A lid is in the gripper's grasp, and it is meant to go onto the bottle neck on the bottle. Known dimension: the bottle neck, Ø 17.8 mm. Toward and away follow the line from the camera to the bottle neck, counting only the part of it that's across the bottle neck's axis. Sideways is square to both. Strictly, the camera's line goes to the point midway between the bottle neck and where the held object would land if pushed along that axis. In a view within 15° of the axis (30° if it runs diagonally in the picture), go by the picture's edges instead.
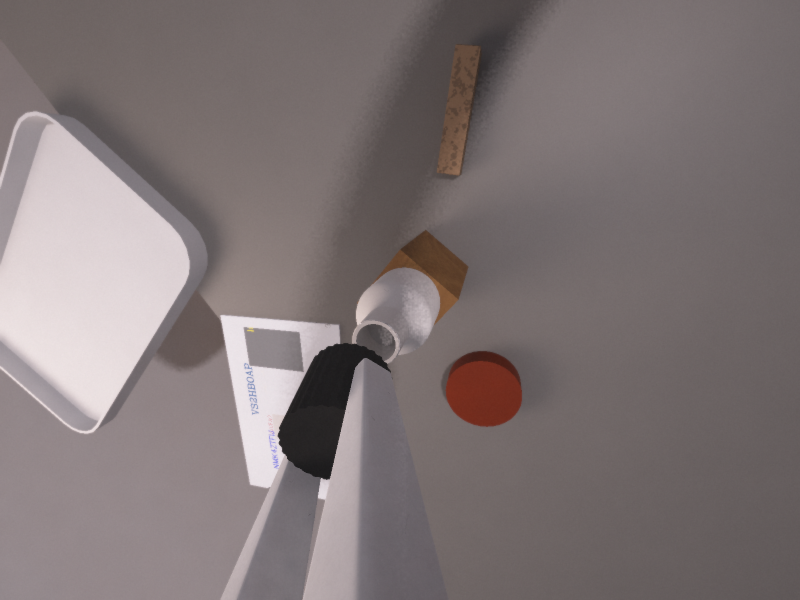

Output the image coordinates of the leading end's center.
(350, 378)
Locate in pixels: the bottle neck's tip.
(375, 343)
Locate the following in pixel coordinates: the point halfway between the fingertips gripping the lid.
(340, 401)
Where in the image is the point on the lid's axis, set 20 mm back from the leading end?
(334, 430)
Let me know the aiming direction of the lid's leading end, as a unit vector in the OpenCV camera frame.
[0.09, -0.45, 0.89]
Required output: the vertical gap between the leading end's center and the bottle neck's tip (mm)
25 mm
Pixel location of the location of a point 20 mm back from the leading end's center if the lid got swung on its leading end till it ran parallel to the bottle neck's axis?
(321, 419)
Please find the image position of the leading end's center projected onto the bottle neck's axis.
(350, 378)
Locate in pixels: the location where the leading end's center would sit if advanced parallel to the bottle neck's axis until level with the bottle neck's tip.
(375, 343)
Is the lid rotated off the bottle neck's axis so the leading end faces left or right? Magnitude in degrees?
left, 12 degrees
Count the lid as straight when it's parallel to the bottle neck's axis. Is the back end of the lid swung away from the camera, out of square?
Yes
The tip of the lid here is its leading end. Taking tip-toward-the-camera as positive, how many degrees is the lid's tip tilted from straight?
2 degrees
